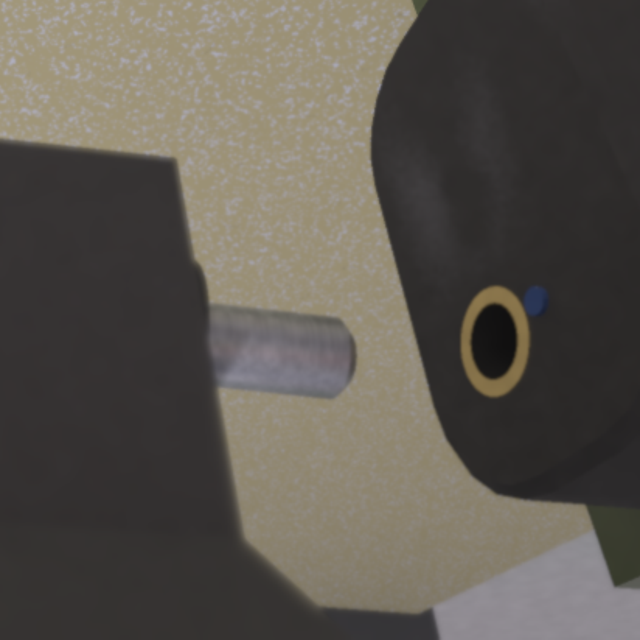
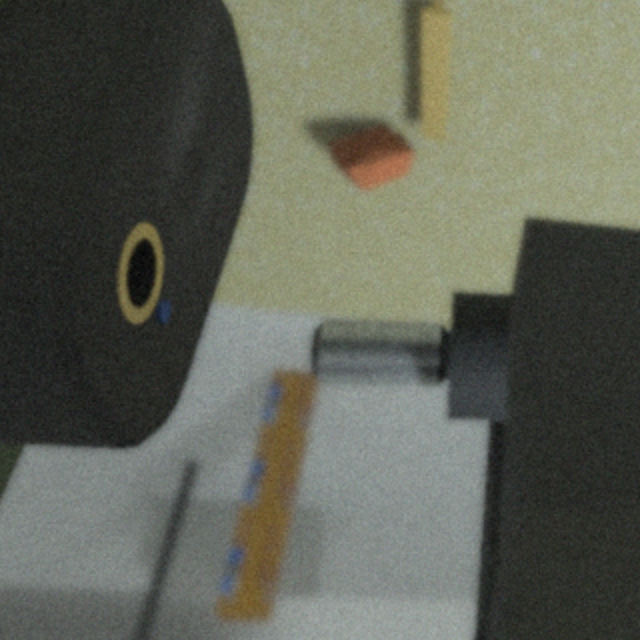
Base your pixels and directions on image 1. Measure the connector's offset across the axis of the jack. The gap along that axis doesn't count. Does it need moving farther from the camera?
Yes.

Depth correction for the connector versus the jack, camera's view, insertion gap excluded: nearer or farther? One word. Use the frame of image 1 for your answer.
farther

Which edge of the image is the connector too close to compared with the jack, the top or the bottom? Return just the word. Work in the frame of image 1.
bottom

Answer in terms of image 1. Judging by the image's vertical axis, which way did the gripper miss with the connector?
Down

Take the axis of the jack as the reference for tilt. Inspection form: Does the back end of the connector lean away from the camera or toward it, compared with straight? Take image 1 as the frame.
The back end leans 2.0° away from the camera.

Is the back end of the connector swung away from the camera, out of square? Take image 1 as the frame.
Yes

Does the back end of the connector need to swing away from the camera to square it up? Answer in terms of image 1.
No
